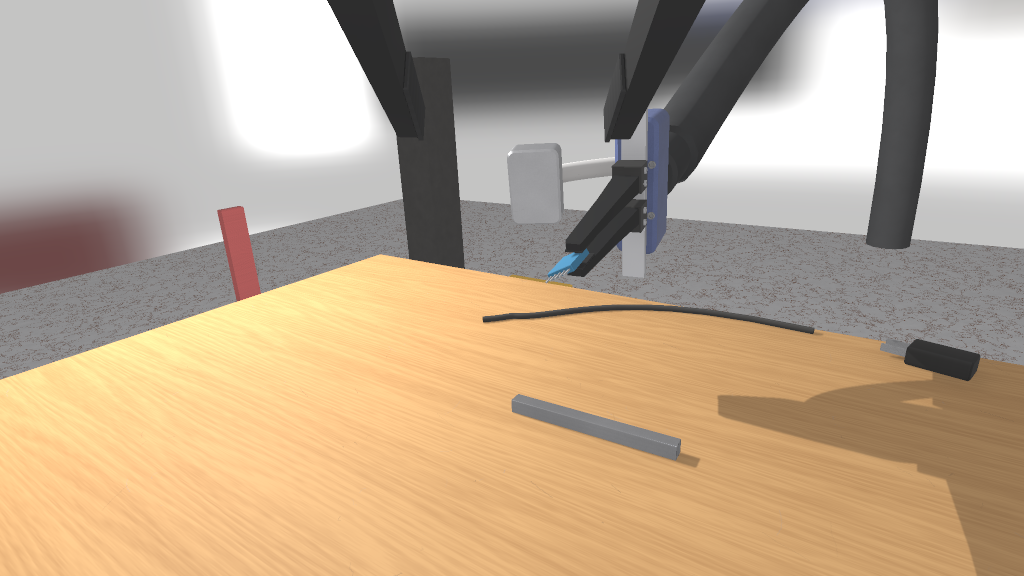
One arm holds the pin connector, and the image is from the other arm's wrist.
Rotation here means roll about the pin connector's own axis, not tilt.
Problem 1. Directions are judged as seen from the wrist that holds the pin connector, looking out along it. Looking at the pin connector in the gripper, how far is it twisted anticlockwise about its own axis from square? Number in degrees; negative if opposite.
-28

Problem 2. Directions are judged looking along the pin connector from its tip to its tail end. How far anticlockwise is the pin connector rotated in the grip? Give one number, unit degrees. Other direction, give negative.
28

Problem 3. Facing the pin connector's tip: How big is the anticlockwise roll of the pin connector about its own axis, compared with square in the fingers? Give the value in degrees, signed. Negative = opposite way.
28

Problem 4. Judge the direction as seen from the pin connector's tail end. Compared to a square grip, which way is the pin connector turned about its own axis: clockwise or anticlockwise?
Clockwise
